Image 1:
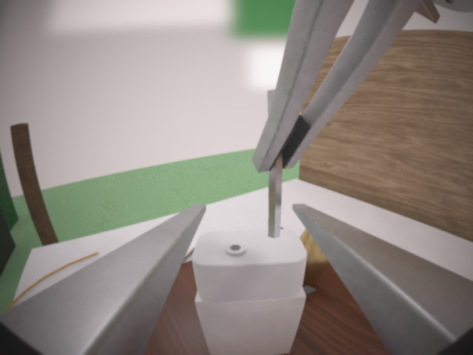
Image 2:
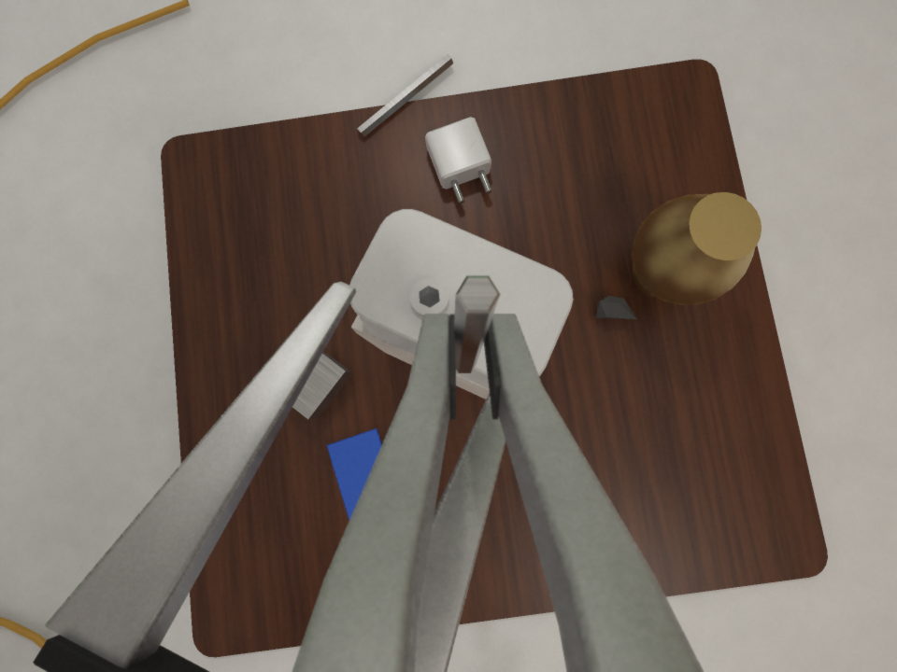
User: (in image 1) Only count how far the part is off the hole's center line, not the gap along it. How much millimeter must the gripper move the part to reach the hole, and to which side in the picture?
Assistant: 25.0 mm to the left
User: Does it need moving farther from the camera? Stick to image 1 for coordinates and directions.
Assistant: Yes.
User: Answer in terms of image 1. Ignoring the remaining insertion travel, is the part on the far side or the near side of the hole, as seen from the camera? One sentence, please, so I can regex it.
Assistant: It is on the near side.
